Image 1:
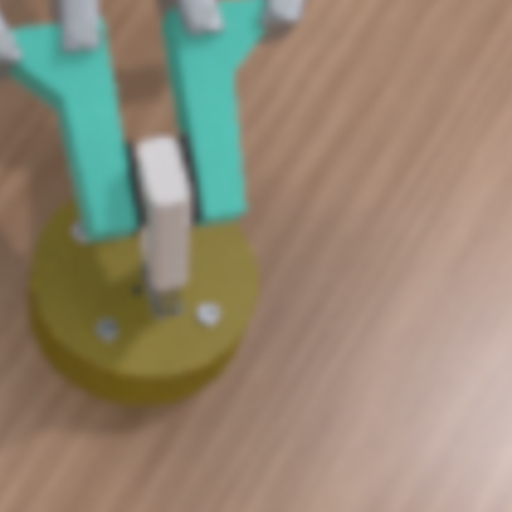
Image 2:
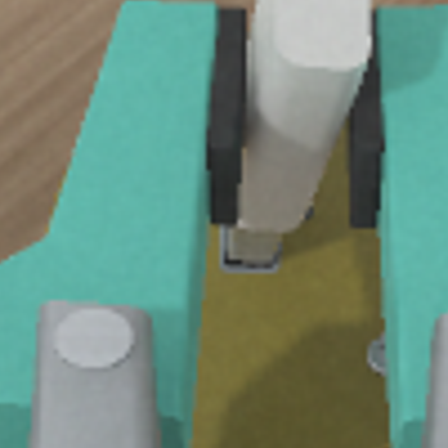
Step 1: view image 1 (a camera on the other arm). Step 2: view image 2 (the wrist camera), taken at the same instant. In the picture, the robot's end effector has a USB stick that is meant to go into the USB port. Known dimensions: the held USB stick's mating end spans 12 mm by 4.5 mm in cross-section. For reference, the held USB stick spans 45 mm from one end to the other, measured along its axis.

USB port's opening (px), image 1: (162, 286)
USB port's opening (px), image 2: (251, 211)

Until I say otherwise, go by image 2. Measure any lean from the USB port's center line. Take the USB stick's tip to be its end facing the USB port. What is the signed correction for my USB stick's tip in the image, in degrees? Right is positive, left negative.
8°

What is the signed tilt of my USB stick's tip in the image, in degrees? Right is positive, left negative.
-8°

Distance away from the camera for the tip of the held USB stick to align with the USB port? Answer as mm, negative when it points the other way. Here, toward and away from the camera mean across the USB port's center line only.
-0.2
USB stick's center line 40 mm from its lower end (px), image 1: (163, 184)
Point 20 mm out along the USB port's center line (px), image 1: (176, 235)
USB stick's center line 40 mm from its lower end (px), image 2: (313, 15)
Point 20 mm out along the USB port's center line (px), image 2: (245, 131)
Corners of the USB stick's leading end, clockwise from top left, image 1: (145, 263), (166, 259), (180, 309), (158, 314)
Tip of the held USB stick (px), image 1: (162, 286)
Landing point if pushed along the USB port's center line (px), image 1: (162, 287)
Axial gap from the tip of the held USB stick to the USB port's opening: 0.5 mm
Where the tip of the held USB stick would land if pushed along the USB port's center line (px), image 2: (251, 210)

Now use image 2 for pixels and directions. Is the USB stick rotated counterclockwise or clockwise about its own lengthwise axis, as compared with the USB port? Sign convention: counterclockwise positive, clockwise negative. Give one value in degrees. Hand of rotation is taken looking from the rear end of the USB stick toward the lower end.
0

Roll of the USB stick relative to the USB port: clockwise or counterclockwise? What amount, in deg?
0°
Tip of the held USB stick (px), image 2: (251, 208)
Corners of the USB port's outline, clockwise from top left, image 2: (229, 156), (276, 158), (274, 268), (224, 267)

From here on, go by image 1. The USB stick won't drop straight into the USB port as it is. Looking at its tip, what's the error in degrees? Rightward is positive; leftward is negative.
+7°

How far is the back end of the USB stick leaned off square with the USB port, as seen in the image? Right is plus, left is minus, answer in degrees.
-7°
